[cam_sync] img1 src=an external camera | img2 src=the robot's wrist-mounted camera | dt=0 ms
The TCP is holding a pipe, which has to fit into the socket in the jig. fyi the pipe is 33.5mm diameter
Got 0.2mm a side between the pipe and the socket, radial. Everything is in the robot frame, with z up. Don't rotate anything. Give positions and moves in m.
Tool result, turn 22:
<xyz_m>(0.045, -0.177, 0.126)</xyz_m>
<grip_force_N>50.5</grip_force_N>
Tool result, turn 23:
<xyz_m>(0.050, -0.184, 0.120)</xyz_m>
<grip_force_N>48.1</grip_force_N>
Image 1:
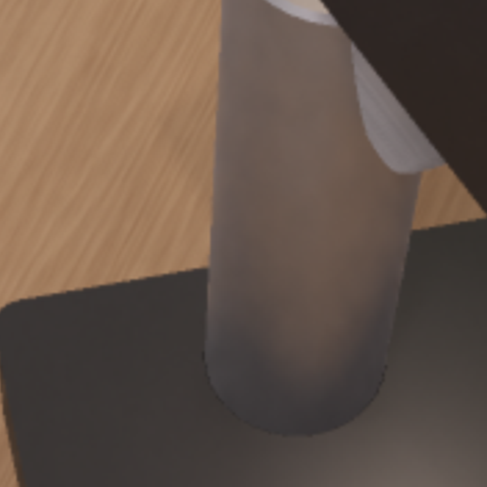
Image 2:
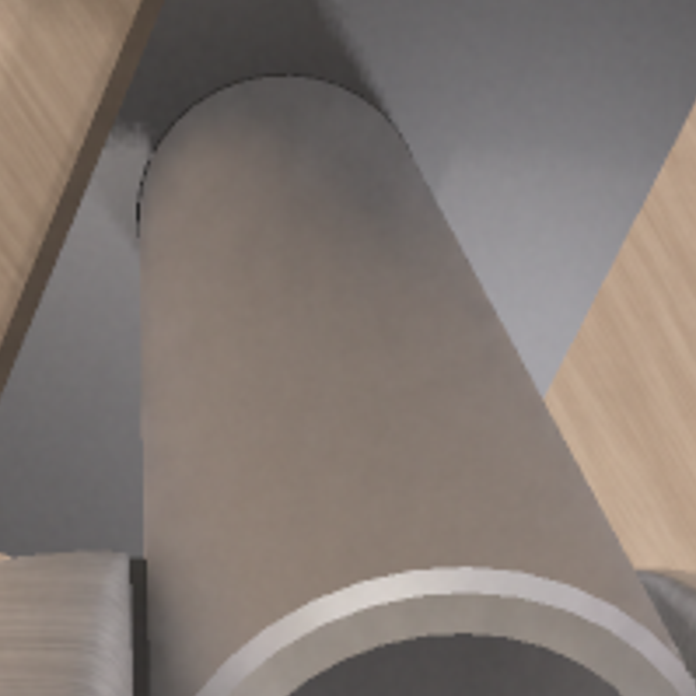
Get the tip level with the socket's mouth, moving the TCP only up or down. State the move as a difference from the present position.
(0.000, 0.000, 0.000)

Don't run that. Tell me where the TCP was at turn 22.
(0.045, -0.177, 0.126)

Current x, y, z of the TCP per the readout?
(0.050, -0.184, 0.120)
